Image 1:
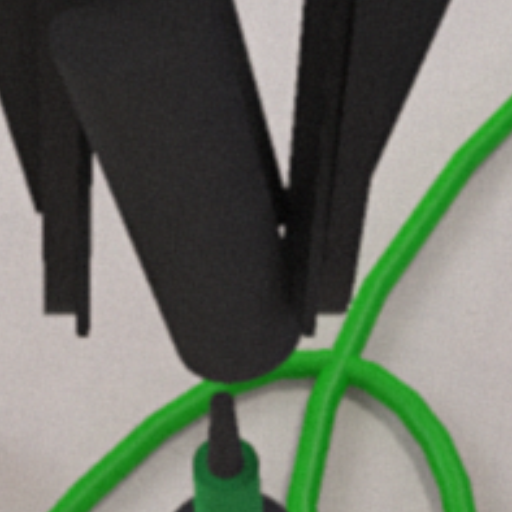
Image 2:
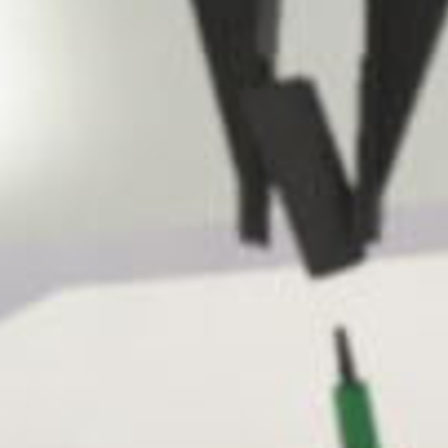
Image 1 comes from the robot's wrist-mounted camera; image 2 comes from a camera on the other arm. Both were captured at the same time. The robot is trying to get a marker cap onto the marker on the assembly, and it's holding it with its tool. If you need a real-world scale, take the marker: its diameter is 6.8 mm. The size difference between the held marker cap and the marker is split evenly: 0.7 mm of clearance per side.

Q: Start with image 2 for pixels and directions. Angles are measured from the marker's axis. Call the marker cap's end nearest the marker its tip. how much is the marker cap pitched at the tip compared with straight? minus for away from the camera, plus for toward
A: +3.8°
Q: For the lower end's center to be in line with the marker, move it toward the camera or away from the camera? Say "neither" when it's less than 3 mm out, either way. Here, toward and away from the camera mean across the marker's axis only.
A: neither
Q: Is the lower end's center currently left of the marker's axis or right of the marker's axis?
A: right
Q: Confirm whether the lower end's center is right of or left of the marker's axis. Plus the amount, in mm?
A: right, 1.6 mm
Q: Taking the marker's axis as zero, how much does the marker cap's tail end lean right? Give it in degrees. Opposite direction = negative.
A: -9.8
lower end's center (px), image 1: (239, 332)
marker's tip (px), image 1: (221, 400)
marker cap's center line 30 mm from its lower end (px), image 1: (141, 50)
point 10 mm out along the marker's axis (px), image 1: (217, 331)
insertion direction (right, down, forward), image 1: [0.14, 0.56, 0.82]
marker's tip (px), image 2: (339, 327)
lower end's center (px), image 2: (339, 269)
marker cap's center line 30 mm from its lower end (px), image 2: (277, 100)
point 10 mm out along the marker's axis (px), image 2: (329, 270)
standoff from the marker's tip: 9.9 mm
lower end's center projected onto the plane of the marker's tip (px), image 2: (348, 326)
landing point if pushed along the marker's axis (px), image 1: (241, 401)
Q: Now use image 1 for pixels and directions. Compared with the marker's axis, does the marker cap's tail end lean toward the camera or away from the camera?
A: away
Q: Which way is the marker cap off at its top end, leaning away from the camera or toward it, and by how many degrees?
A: Away from the camera, 1.6°
